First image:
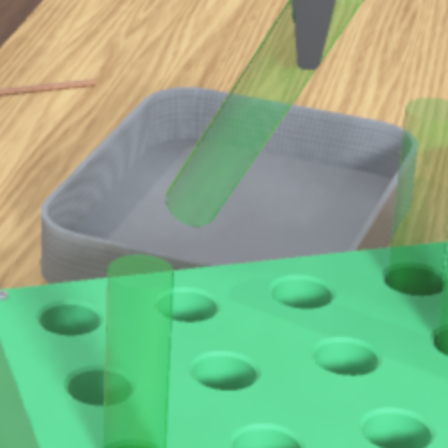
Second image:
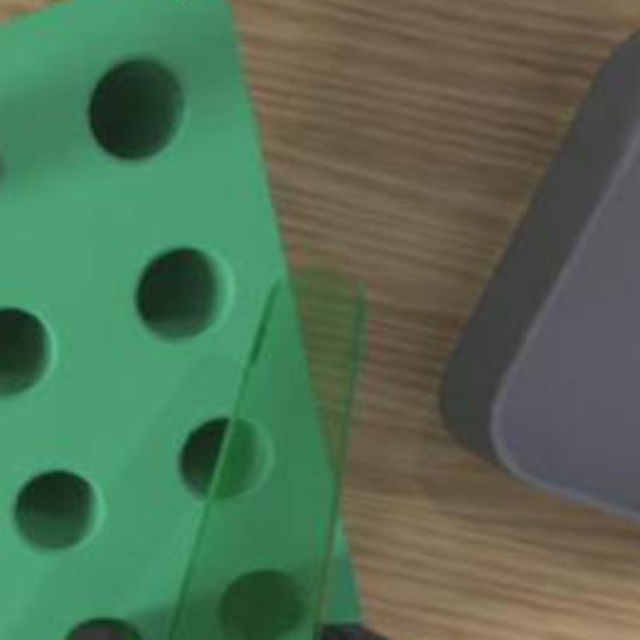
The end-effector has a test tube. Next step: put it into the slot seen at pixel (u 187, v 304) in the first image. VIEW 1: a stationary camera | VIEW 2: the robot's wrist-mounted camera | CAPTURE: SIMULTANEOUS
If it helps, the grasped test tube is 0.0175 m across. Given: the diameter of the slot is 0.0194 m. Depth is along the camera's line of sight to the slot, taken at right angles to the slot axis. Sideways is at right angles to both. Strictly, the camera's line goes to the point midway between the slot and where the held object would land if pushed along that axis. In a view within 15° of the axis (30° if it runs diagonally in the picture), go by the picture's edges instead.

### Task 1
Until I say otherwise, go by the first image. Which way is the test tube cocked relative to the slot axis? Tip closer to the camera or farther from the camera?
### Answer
farther
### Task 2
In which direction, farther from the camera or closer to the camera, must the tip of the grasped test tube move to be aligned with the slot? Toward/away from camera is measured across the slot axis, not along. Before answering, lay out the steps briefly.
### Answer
The first image: tip at [189, 205], slot at [187, 304]
The second image: tip at [314, 308], slot at [183, 294]
Let g be the gap along the axis, d the offset away from the first image's camera, and s the offset to the right in the first image
s ≈ -0.7 mm
In the first image it looks 31.9 mm out along the axis: 0.85 g + 0.52 d = 31.9
In the second image it looks 22.1 mm out along the axis: 0.29 g + 0.86 d + 0.42 s = 22.1
Solving: g = 27.2 mm, d = 16.9 mm
=> closer
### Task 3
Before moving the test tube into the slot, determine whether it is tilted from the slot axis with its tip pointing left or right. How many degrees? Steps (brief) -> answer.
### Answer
Tip at [189, 205]
50 mm back along its center line: [250, 114]
If it were straight, that would be at [196, 64]
The difference has a component of 55.4 px right
At about 3.29 px/mm, that's 55.4 / 3.29 = 16.8 mm
Its tail end leans asin(16.8 / 50) = 20° that way, so its tip points left
=> left, 20°
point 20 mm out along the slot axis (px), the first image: [189, 250]
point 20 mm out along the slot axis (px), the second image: [211, 308]
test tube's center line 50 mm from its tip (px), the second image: [280, 464]
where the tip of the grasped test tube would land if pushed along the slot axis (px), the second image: [264, 290]
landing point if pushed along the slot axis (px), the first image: [186, 277]
